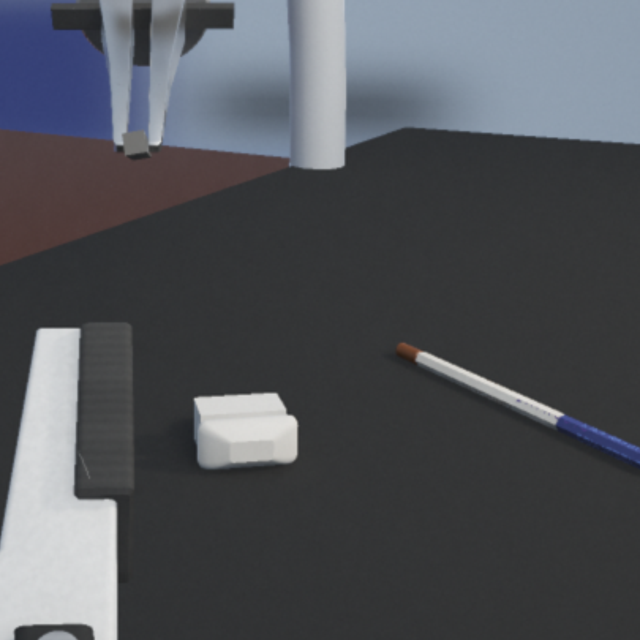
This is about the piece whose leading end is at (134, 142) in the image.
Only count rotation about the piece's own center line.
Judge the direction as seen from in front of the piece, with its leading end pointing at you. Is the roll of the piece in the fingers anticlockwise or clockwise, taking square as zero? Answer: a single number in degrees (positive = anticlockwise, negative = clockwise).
10
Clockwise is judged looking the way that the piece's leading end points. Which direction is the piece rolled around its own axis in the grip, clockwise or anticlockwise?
Clockwise
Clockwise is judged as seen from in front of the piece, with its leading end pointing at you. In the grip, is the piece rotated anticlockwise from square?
Yes
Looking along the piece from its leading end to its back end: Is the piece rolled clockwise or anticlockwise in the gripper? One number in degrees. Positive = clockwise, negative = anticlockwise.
-10
